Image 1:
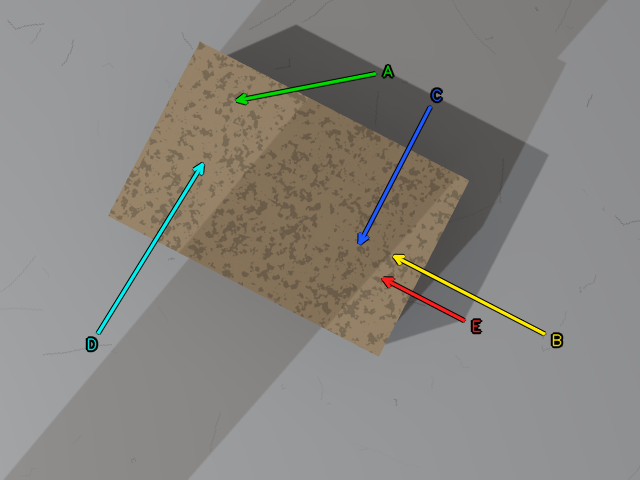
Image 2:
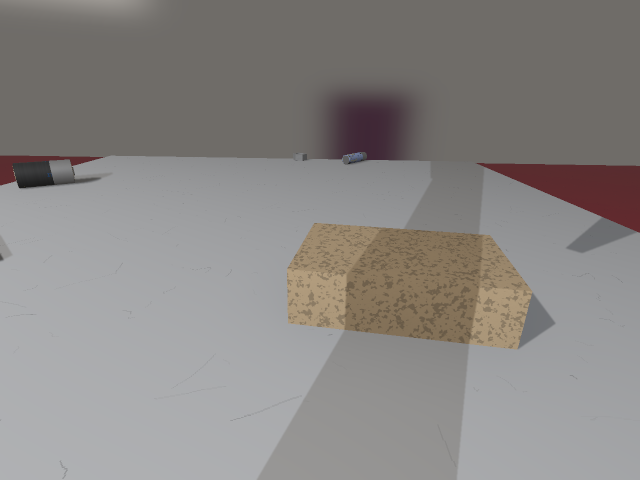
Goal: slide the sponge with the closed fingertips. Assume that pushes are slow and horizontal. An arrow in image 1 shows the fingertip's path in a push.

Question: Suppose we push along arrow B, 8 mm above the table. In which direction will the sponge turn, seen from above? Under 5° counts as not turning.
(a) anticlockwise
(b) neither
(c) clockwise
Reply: b
